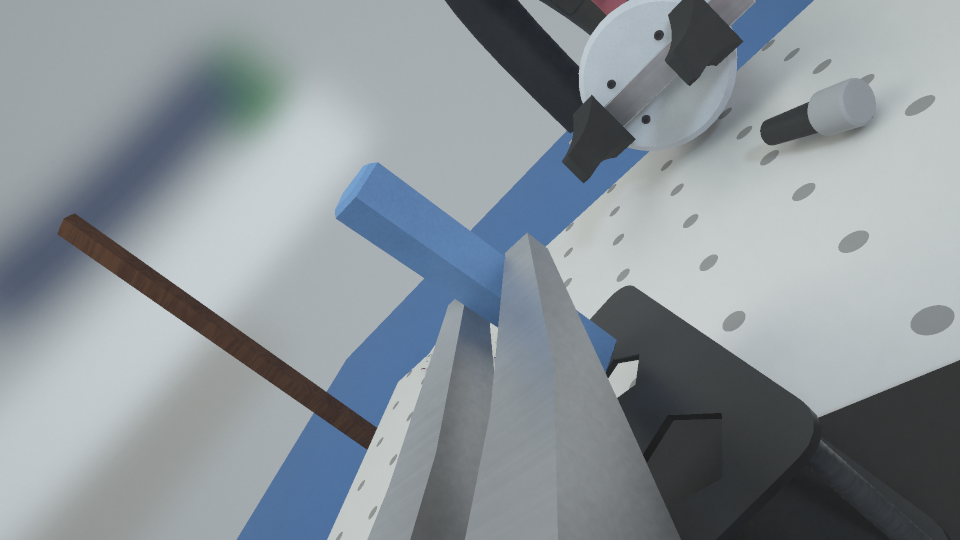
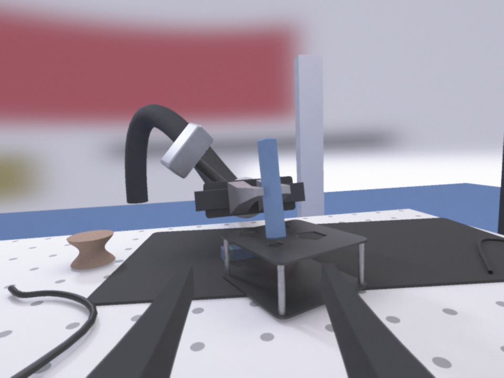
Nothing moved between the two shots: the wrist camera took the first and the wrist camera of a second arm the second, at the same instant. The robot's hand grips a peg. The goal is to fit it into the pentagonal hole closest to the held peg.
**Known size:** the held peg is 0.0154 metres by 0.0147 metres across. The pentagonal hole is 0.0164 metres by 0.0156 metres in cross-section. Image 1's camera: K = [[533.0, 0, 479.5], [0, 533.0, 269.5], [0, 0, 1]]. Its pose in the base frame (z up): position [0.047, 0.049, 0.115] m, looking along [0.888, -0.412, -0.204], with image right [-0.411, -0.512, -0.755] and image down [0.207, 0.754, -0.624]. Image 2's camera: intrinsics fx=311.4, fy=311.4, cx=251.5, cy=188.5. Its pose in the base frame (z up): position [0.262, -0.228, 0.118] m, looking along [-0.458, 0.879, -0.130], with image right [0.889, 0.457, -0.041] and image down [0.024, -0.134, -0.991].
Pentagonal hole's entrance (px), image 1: x=616, y=378
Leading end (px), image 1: x=596, y=358
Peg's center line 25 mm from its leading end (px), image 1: x=530, y=311
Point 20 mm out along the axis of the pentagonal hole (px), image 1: x=562, y=333
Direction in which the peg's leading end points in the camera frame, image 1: [0.76, 0.54, 0.37]
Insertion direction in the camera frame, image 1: [0.75, 0.62, 0.20]
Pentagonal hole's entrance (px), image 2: x=273, y=244
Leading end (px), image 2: x=276, y=238
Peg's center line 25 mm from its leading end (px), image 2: x=273, y=206
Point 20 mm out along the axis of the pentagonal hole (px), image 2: x=273, y=219
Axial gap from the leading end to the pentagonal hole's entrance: 5.9 mm
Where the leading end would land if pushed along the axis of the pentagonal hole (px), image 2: x=276, y=245
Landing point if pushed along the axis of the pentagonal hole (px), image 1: x=611, y=371

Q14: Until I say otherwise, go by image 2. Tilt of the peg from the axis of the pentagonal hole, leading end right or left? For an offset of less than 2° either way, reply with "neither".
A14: Right

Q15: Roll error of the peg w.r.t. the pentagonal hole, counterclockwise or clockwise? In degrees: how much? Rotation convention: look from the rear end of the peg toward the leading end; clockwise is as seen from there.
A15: 21° clockwise

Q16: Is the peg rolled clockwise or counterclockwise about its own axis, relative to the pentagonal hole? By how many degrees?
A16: 21° clockwise

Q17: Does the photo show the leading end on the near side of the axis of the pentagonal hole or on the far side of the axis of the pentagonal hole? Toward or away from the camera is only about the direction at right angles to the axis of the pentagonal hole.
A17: Near side

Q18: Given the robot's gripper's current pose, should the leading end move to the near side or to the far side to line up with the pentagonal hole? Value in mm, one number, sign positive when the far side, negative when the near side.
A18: 3.8

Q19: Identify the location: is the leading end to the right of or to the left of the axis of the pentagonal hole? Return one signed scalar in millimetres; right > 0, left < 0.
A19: 2.4

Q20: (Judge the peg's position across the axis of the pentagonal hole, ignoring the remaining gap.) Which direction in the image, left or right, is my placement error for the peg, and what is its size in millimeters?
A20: Right, 2.4 mm

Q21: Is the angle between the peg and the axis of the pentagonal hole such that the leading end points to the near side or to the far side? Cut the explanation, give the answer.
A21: Near side

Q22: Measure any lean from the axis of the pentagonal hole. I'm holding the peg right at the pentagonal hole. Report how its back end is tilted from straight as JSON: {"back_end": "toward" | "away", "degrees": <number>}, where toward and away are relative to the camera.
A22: {"back_end": "away", "degrees": 10}

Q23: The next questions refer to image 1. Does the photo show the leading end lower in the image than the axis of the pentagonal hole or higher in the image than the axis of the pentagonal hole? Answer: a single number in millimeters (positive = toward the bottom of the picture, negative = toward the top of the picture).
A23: -0.7

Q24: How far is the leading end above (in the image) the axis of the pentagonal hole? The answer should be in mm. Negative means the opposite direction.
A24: 0.7

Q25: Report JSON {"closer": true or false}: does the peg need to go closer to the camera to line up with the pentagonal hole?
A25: {"closer": true}

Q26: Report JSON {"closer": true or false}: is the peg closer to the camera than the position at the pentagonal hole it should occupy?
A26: {"closer": false}
